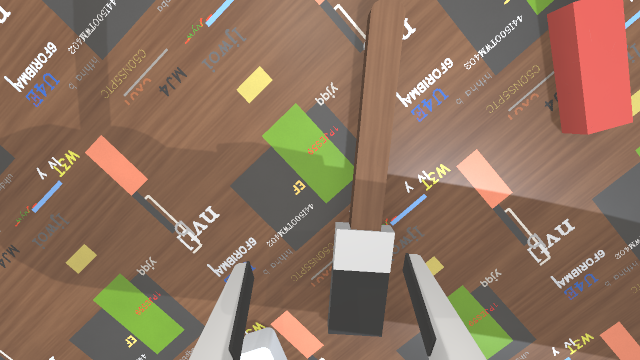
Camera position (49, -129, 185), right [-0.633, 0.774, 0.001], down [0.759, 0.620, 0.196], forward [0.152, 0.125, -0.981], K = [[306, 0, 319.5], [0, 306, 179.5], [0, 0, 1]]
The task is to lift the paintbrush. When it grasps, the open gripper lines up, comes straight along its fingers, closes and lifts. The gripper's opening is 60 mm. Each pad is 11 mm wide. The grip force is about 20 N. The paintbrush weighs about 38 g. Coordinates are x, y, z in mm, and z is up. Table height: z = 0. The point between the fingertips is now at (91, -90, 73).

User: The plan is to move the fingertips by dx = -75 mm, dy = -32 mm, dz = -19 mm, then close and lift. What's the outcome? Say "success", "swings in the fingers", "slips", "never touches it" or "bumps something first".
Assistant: never touches it
